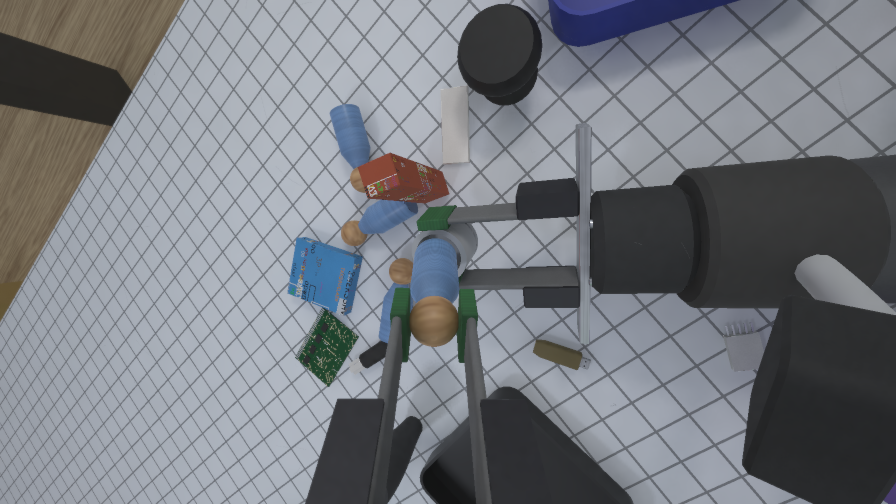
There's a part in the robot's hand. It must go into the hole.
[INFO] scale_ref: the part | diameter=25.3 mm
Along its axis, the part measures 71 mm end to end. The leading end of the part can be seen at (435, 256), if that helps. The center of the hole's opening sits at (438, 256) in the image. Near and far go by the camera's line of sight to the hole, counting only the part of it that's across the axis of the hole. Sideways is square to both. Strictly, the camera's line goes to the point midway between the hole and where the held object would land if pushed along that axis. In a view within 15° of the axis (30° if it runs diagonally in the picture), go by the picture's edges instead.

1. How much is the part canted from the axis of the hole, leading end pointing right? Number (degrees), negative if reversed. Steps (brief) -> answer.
Leading end at (435, 256)
50 mm back along its center line: (434, 307)
If it were straight, that would be at (397, 302)
The difference has a component of 31.5 px right
At about 2.08 px/mm, that's 31.5 / 2.08 = 15.1 mm
Its back end leans asin(15.1 / 50) = 18° that way, so its leading end points left
Answer: -18
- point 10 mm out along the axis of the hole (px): (432, 263)
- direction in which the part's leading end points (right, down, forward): [-0.02, -0.47, 0.88]
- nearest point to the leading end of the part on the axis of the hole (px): (435, 259)
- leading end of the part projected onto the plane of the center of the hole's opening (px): (438, 253)
